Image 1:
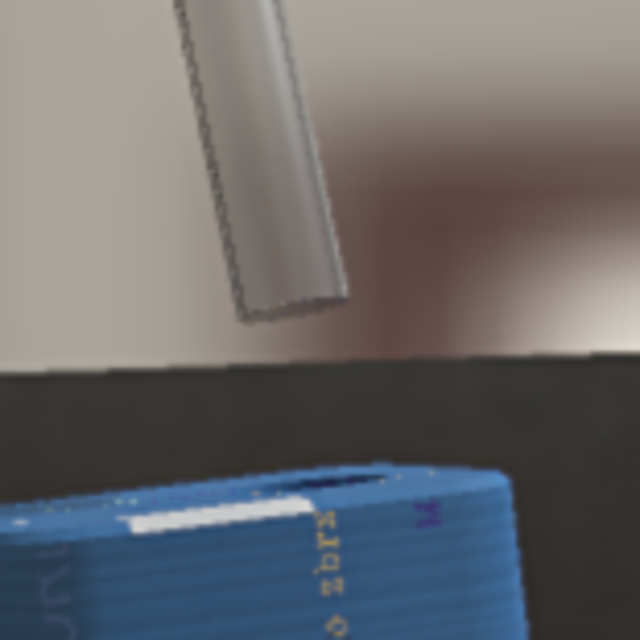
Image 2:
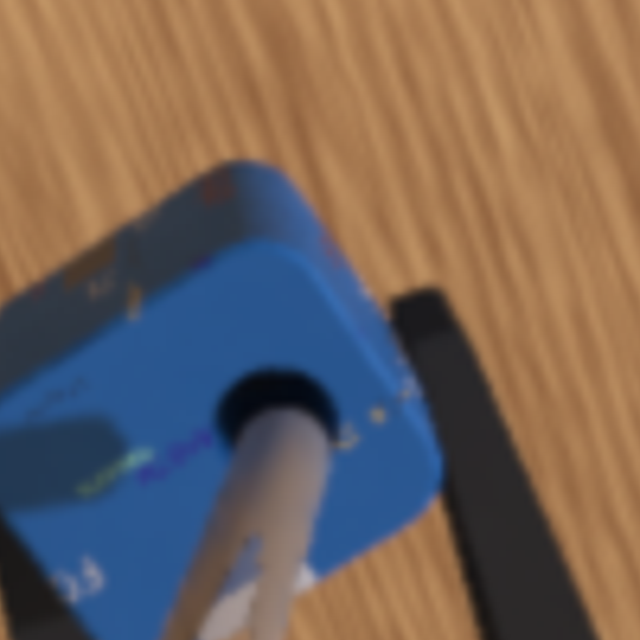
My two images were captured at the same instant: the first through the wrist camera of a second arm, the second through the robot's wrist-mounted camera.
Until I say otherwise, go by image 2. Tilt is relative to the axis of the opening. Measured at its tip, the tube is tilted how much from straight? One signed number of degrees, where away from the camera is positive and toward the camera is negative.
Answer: +7°
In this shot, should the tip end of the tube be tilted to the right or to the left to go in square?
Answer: It should be tilted to the left.
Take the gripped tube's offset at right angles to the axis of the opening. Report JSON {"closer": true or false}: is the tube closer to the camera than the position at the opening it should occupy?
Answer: {"closer": true}
